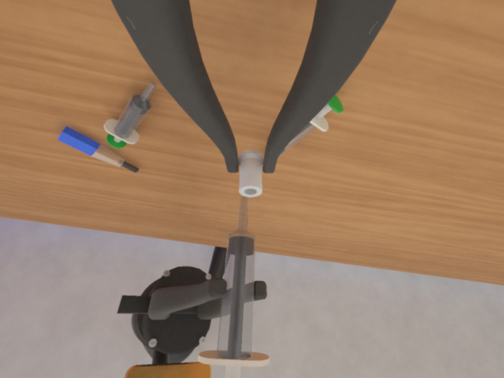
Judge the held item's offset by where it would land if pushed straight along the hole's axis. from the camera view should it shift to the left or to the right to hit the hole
to the right
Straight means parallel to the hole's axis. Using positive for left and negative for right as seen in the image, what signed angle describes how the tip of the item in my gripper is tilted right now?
-2°
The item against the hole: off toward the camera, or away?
toward the camera
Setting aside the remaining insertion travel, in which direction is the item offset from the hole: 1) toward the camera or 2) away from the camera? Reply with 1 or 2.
1
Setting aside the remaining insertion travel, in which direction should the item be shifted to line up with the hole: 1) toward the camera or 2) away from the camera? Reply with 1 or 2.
2
